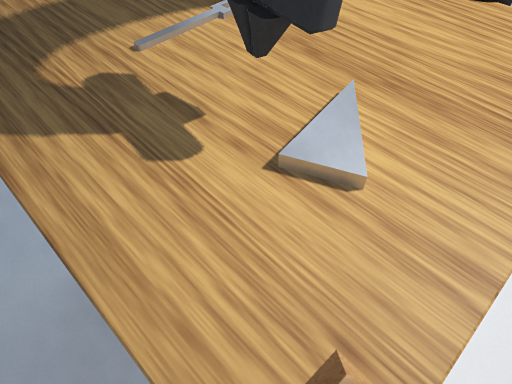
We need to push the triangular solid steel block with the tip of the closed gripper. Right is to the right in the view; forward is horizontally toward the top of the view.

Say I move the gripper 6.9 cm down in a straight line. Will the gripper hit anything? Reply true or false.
true
